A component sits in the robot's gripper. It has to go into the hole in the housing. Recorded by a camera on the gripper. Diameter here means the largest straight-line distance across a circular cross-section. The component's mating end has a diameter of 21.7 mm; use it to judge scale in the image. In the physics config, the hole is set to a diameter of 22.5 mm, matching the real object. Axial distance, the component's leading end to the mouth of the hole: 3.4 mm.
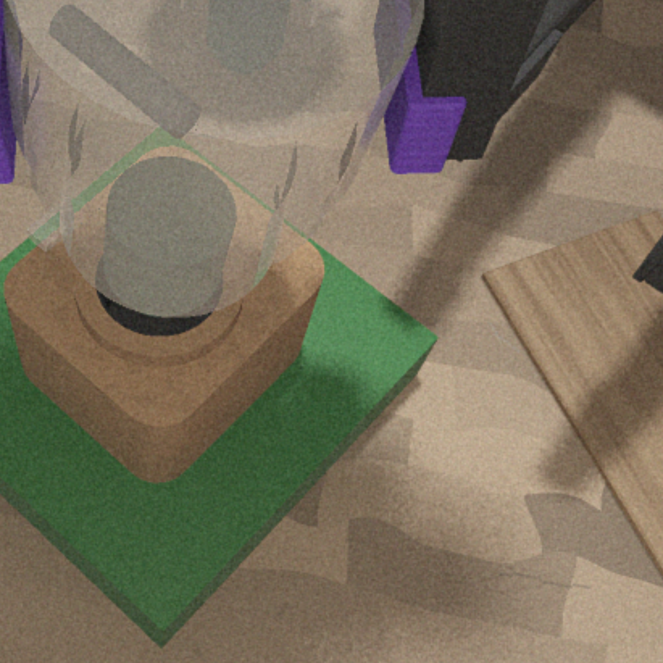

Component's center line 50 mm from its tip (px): (191, 100)
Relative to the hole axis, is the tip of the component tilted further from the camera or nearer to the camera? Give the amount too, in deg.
0°
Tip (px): (159, 279)
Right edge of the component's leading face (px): (202, 282)
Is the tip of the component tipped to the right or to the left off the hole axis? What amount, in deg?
Left, 4°
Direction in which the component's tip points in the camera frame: [-0.09, 0.40, 0.91]
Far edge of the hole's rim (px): (160, 229)
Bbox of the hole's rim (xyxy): [101, 229, 218, 331]
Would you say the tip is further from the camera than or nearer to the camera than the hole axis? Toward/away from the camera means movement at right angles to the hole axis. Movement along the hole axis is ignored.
Nearer
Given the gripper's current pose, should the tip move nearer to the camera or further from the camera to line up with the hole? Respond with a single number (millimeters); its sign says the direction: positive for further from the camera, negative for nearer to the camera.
2
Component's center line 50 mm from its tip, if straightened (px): (164, 99)
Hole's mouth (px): (159, 279)
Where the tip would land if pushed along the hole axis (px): (159, 288)
